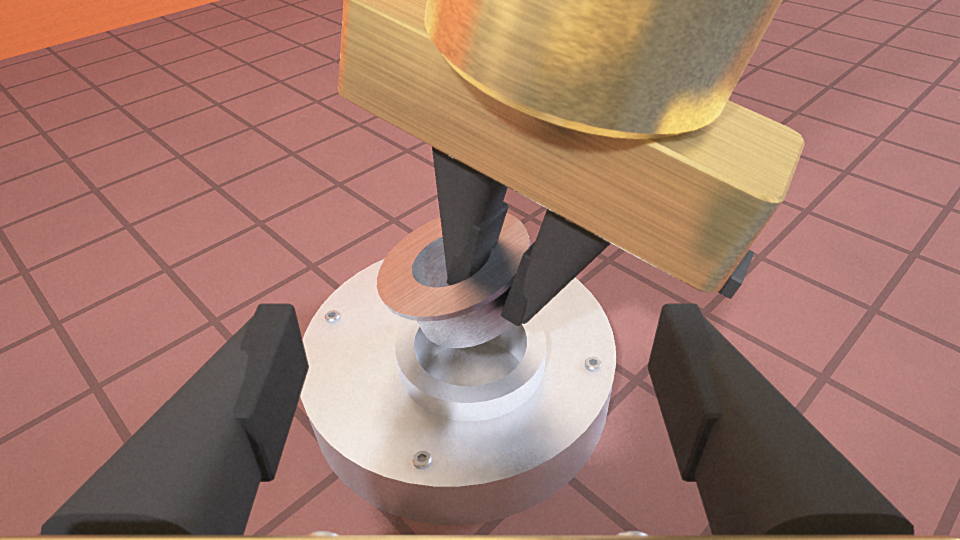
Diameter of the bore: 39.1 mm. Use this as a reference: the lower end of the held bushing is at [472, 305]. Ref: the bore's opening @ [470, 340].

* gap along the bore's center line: 12.5 mm
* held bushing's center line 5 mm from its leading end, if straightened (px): [471, 294]
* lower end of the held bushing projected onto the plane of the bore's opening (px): [473, 330]

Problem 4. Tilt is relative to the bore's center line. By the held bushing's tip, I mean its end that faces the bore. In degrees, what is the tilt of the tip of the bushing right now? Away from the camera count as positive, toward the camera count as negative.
-3°

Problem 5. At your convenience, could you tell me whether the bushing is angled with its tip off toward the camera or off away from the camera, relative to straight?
Toward
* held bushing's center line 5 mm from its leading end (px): [467, 295]

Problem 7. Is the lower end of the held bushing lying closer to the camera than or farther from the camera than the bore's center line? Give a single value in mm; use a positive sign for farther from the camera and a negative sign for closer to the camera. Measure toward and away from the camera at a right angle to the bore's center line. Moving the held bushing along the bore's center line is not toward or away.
+4.6

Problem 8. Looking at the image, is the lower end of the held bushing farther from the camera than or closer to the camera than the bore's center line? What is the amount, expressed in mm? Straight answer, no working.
4.6 mm farther
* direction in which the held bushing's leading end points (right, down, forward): [0.30, 0.73, 0.62]
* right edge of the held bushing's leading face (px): [525, 291]
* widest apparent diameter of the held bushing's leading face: 111 px
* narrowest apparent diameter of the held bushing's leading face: 72 px
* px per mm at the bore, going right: 2.9

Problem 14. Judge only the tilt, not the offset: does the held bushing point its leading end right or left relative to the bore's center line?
right
